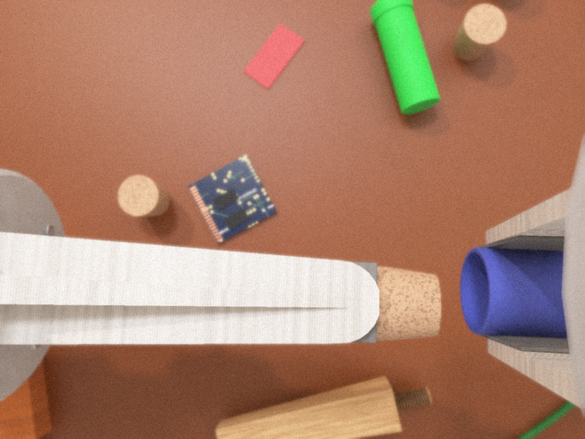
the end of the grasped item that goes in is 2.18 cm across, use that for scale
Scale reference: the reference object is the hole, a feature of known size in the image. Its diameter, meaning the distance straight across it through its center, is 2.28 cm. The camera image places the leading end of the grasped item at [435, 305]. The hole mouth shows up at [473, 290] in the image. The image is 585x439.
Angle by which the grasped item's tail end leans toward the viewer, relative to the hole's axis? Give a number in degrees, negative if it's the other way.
-6
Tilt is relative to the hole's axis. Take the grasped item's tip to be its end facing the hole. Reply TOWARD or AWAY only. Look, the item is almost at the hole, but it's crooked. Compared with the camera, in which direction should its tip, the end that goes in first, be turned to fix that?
AWAY
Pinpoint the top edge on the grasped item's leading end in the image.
[435, 274]
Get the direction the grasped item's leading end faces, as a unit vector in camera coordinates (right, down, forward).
[0.99, 0.02, -0.14]
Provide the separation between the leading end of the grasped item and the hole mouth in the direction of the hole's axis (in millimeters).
11.4 mm
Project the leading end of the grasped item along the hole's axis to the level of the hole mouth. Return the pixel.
[474, 306]
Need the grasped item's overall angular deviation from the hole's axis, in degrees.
6°
